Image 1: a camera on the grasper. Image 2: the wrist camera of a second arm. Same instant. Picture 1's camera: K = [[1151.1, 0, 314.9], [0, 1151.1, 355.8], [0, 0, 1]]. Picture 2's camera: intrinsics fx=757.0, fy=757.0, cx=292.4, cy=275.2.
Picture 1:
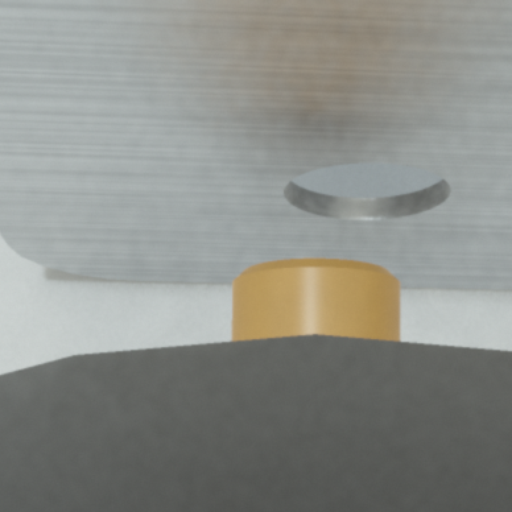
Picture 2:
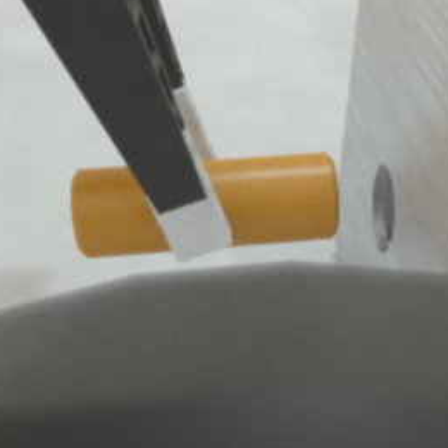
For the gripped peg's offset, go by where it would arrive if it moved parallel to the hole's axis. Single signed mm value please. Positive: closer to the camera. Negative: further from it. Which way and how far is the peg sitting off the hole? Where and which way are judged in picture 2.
-5.4

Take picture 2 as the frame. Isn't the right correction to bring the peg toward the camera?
Yes

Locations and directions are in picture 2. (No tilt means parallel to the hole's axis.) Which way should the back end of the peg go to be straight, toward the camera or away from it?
Toward the camera, by 2°.

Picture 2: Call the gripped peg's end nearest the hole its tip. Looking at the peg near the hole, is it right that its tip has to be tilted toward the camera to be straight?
No

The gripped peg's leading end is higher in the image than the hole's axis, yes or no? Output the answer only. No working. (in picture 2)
Yes

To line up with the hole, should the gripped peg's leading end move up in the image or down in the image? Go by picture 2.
Down

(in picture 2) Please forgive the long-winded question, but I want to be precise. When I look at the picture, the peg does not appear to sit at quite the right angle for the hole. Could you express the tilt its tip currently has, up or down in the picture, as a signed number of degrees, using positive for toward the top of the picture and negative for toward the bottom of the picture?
+4°

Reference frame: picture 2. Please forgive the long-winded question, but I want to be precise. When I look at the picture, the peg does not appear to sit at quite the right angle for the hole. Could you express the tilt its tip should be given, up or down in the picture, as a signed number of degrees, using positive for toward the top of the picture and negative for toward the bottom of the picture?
-4°
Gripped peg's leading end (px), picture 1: (316, 273)
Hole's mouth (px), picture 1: (367, 193)
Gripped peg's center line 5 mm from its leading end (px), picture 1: (316, 313)
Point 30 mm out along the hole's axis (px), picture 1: (368, 429)
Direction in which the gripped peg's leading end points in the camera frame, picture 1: [0.00, -0.99, 0.13]
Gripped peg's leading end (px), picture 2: (333, 195)
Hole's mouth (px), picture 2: (382, 209)
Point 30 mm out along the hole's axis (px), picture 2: (254, 211)
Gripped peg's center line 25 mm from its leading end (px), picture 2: (228, 203)
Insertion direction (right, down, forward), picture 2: [0.99, -0.02, 0.14]
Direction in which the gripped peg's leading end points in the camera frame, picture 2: [0.99, -0.08, 0.09]
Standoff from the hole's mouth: 10.7 mm
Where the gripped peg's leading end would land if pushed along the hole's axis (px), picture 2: (376, 195)
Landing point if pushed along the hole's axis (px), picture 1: (316, 191)

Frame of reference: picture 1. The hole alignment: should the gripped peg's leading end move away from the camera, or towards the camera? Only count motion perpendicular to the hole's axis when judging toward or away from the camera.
Away
